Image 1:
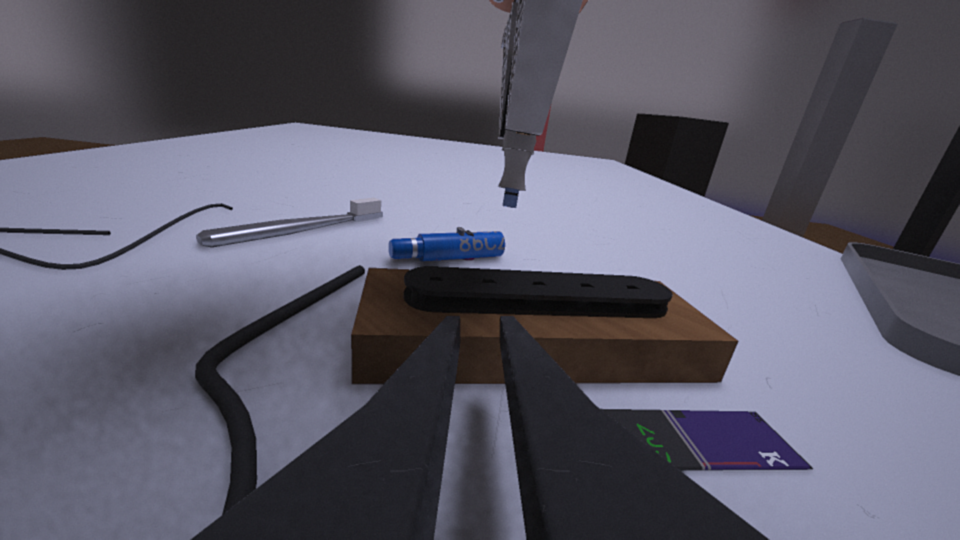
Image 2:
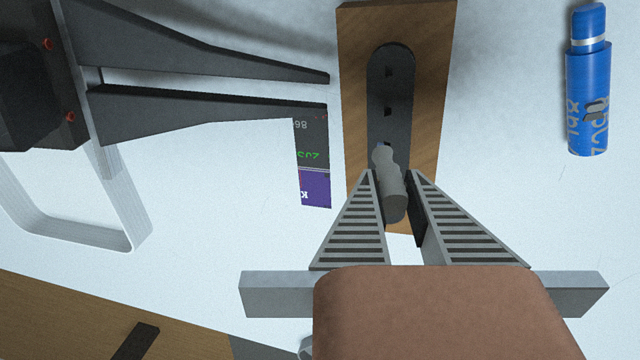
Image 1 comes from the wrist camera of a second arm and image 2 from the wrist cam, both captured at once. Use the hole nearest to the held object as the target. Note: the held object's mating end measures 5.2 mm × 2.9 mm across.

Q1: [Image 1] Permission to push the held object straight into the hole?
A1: Not yet. Tilt the held object's tail end 15° toward the camera, pivoting on its tip. Turn it 6° counterclockwise, as seen from its tail end. Shift the held object 4 mm left. Then guide it straight in.
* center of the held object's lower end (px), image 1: (508,207)
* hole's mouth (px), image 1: (488,280)
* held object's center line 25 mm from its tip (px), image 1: (520,136)
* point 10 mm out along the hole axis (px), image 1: (491,256)
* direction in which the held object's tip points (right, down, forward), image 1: [-0.16, 0.98, 0.13]
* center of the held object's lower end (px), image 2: (380,146)
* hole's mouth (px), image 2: (387,111)
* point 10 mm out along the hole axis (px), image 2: (385,120)
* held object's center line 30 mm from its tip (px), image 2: (390,190)
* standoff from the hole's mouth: 30 mm
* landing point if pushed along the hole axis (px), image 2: (386,118)
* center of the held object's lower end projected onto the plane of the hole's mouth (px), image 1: (497,281)
